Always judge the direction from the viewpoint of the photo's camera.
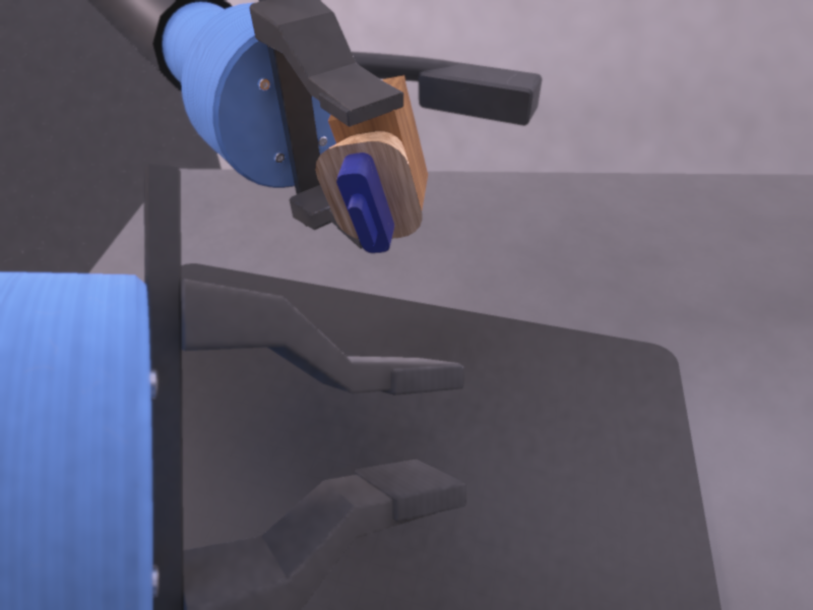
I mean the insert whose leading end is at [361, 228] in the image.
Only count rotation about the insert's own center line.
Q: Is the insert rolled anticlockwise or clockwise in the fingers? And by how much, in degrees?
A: Anticlockwise, 13 degrees
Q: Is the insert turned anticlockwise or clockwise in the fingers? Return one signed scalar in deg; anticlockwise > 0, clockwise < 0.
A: 13
